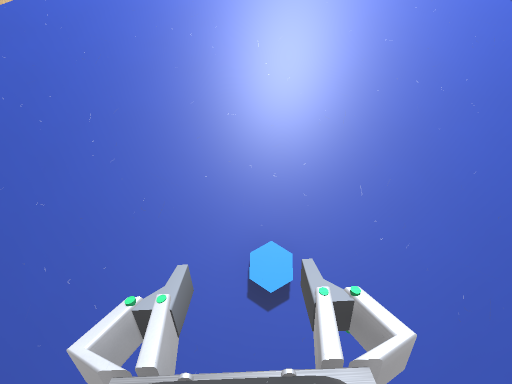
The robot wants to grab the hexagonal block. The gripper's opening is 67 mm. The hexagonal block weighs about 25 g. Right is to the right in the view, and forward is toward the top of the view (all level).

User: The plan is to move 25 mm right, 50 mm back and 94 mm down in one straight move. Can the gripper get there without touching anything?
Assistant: Yes

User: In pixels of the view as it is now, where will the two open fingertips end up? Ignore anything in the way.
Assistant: (243, 324) and (313, 321)

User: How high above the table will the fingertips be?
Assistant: 13 mm

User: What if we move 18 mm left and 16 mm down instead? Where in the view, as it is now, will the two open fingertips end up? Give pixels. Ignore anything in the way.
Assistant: (171, 275) and (269, 271)

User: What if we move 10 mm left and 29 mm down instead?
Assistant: (189, 274) and (280, 269)

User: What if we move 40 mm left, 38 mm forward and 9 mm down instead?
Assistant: (143, 218) and (238, 213)

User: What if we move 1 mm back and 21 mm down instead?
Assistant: (200, 276) and (295, 272)
